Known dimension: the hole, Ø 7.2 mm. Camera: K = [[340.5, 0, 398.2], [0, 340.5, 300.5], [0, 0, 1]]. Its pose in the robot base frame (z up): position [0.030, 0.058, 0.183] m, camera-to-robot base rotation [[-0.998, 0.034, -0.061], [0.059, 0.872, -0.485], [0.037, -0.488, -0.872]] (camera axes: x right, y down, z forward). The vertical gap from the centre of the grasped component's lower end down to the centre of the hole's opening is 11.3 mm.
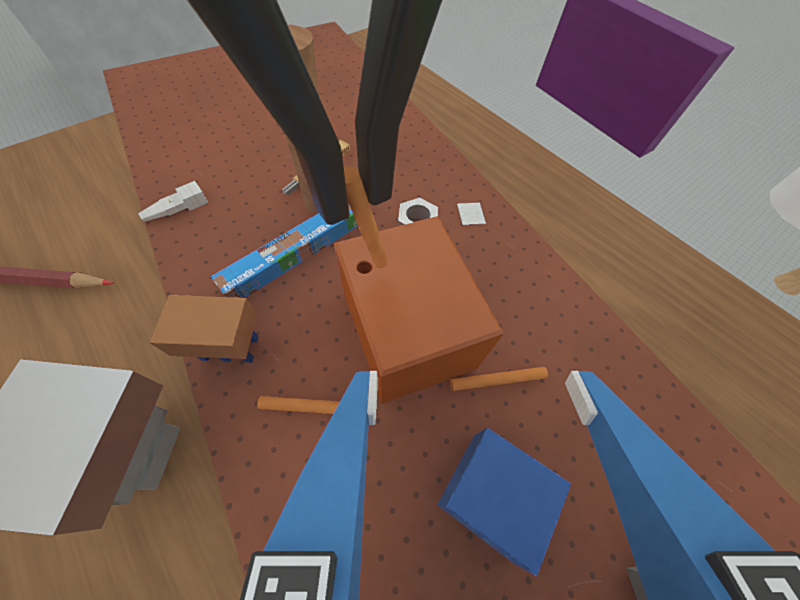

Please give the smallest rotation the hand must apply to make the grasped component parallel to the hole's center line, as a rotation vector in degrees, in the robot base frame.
[6, -10, 0]

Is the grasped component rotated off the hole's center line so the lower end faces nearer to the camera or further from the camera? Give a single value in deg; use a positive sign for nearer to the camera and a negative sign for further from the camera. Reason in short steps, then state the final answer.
If it were straight, the grasped component would be seen about 36° from end-on
It's seen about 31° from end-on
Its upper end leans 36 - 31 = 5° nearer to the camera, so its lower end points further from the camera
Answer: -5

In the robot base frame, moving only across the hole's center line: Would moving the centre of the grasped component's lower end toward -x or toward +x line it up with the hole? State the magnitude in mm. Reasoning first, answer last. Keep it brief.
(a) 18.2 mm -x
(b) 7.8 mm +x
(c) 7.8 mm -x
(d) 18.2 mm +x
Move to the right ≈ -7.7 mm, along [-1.00, -0.02, 0.00]
Move further from the camera ≈ 5.7 mm, along [0.02, -1.00, 0.00]
x: -7.7 × -1.0 + 5.7 × 0.02 = 7.8 mm
Answer: b

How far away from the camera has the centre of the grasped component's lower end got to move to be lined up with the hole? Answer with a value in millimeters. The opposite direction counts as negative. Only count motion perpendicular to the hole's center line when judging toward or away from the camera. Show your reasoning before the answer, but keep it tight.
Lower end at (381, 261), hole at (364, 266)
Gap along the axis ≈ 11.3 mm
Pushed straight in, it lands at (381, 276)
Its miss has a component of 10.1 px nearer to the camera
Scale that way ≈ 1.78 px/mm
Offset = 10.1 / 1.78 = 5.7 mm
Answer: +5.7

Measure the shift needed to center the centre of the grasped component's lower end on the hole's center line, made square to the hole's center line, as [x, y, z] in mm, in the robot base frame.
[7.8, -5.5, 0.0]

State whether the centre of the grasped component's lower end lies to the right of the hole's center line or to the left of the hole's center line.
Right

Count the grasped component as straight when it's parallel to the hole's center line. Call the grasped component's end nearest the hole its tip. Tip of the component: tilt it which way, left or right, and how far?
10° to the left

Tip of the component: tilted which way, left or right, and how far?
10° to the right

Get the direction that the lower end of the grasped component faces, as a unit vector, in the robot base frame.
[-0.18, -0.11, -0.98]

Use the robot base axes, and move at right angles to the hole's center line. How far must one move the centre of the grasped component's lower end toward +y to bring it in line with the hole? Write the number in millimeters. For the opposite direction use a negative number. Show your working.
Move to the right ≈ -7.7 mm, along [-1.00, -0.02, 0.00]
Move further from the camera ≈ 5.7 mm, along [0.02, -1.00, 0.00]
y: -7.7 × -0.02 + 5.7 × -1.0 = -5.5 mm
Answer: -5.5
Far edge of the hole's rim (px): (364, 260)
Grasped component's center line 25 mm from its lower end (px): (368, 228)
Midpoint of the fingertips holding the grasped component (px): (354, 202)
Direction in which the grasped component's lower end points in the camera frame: [0.14, 0.38, 0.92]
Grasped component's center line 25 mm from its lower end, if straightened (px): (380, 222)
